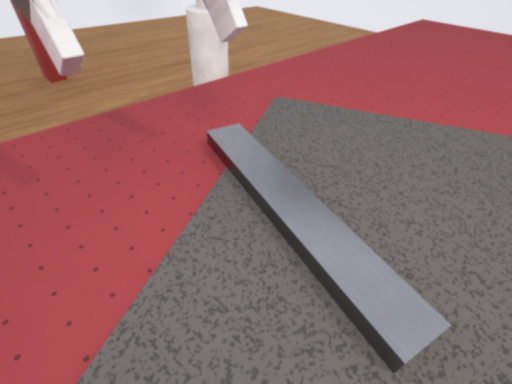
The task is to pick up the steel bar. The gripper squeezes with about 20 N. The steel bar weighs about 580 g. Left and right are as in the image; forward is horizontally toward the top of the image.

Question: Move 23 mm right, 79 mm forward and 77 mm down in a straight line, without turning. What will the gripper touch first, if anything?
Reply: Nothing
